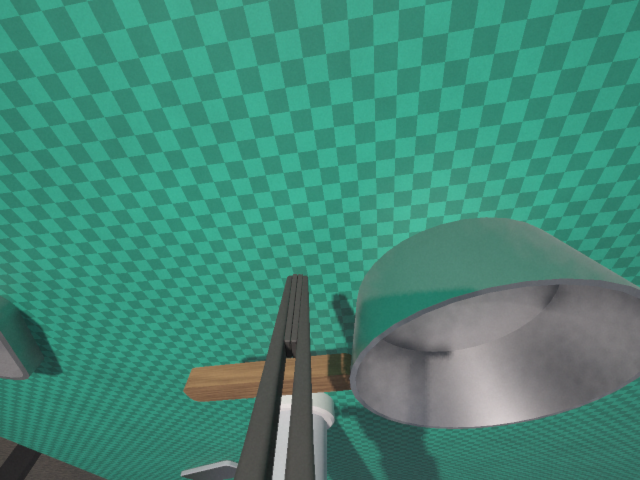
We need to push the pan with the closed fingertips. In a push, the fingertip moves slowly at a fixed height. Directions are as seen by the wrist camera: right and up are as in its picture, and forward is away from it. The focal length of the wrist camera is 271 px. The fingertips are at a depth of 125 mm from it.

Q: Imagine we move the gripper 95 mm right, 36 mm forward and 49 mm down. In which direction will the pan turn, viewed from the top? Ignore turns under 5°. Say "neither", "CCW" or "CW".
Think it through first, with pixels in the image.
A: The push goes from [298, 282] to [462, 355].
In the image, it goes mostly right.
The center of mass is at [455, 322]. Projected to the push's height, it's at [473, 363].
The push's line passes through the center of mass.
Pushing right, through the center of mass, slides it with almost no turn.
Answer: neither
